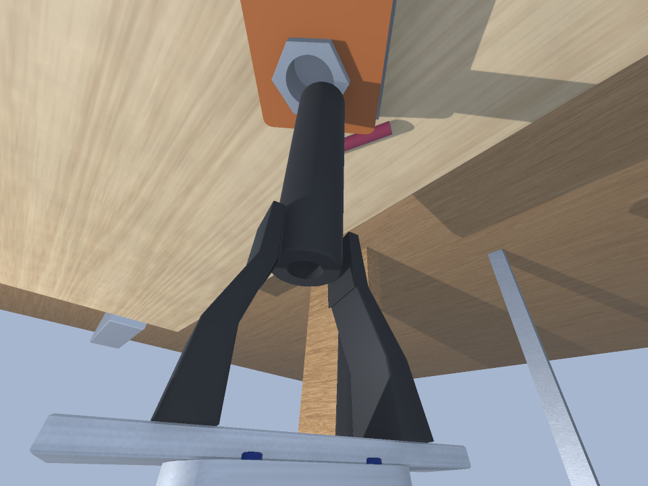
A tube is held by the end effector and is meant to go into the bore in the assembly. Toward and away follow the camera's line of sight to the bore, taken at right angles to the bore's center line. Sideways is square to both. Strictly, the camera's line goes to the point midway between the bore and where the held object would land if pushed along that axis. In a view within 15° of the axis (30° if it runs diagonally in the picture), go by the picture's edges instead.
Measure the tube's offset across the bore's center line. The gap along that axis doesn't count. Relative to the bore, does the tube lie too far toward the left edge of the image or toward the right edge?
It lies too far toward the right edge.

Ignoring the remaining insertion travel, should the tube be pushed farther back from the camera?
No.

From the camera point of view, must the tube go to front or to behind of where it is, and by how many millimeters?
To front, 9 mm

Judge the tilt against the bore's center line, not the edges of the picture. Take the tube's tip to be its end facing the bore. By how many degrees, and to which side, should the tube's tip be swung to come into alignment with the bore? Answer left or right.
6 degrees, right

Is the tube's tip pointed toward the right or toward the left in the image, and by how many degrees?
Toward the left, 6°
